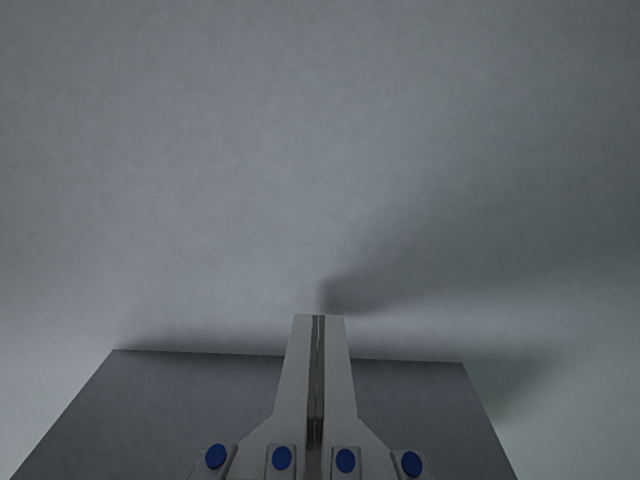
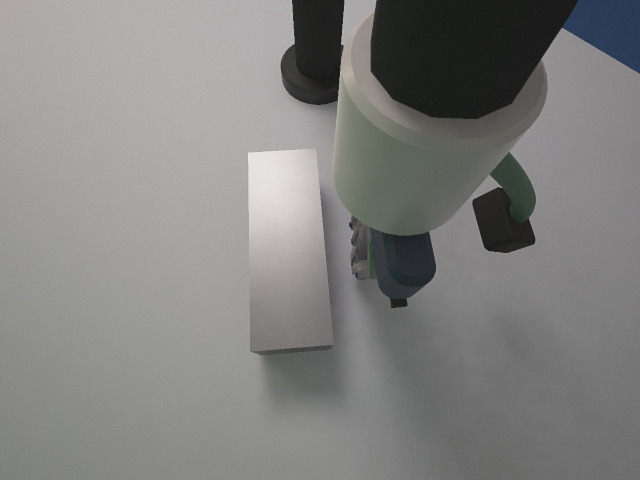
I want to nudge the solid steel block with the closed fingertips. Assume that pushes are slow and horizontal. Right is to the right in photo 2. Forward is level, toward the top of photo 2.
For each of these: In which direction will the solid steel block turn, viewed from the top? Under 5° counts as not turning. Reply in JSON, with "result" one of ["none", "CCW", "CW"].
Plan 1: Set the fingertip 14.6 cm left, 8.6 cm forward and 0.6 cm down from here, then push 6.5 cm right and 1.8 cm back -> {"result": "CW"}
